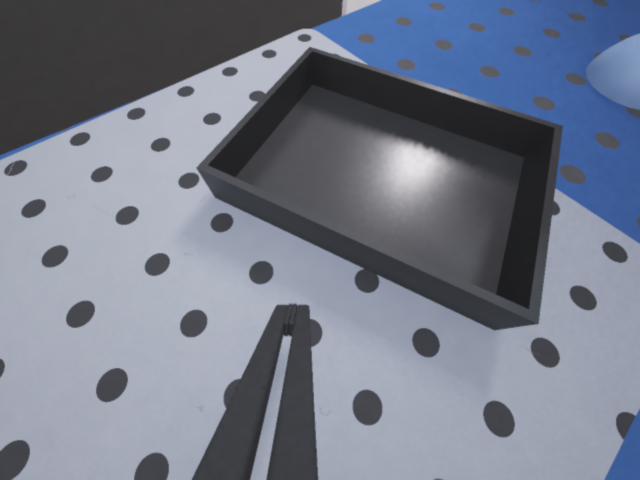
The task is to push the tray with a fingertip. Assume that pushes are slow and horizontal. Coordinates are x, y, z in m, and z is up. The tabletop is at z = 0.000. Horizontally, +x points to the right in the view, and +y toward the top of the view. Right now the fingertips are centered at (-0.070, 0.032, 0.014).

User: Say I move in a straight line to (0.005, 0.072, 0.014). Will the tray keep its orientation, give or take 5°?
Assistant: No.
